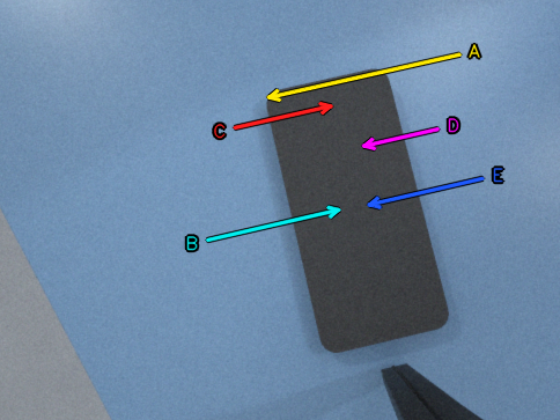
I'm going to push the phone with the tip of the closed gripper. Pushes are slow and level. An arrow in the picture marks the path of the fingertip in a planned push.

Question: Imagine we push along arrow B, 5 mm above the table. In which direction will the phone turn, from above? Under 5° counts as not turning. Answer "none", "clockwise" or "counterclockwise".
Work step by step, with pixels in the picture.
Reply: The push goes from (207, 240) to (338, 209).
In the picture, it goes mostly right.
The center of mass is at (354, 207).
The push's line passes through the center of mass.
Pushing right, through the center of mass, slides it with almost no turn.
Answer: none
